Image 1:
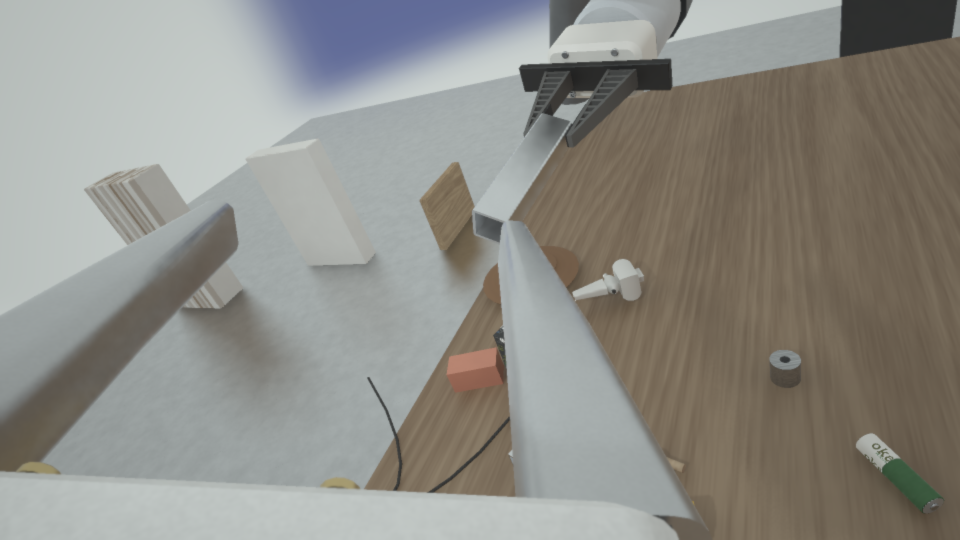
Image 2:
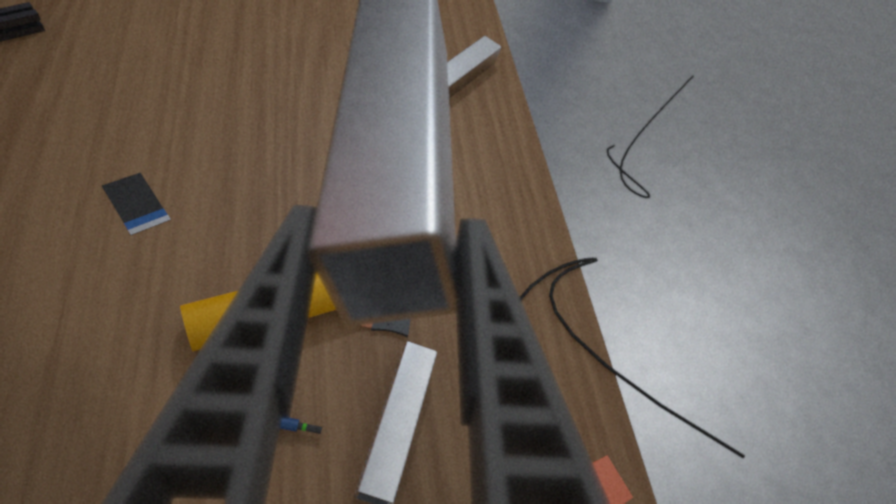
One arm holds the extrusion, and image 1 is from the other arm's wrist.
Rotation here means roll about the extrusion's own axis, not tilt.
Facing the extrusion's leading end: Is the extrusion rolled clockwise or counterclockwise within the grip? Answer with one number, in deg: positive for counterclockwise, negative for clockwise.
-17
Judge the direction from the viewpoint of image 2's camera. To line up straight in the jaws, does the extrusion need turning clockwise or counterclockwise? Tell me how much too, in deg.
clockwise, 17°
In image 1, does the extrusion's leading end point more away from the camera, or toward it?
toward
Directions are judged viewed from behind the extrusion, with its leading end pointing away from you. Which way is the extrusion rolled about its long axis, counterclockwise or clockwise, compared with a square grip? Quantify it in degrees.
counterclockwise, 17°
